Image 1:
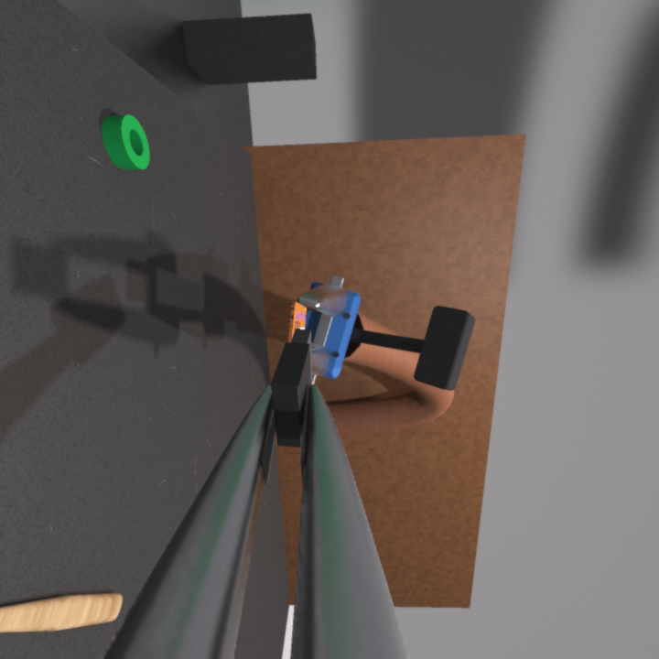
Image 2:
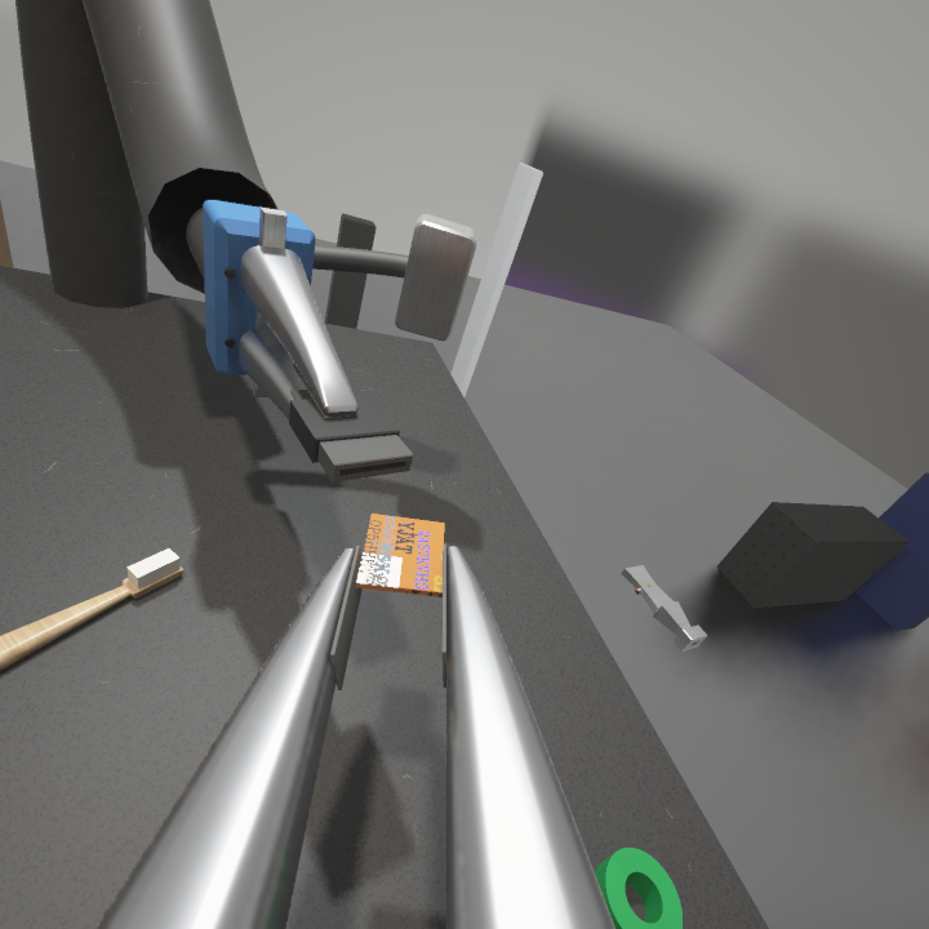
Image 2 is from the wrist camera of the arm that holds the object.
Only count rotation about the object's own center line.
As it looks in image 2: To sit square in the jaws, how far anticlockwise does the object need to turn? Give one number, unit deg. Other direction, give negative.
10

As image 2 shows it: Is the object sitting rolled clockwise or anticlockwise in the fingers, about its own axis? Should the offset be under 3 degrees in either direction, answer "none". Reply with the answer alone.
clockwise

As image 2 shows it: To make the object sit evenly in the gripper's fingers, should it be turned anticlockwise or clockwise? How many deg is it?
10 degrees anticlockwise
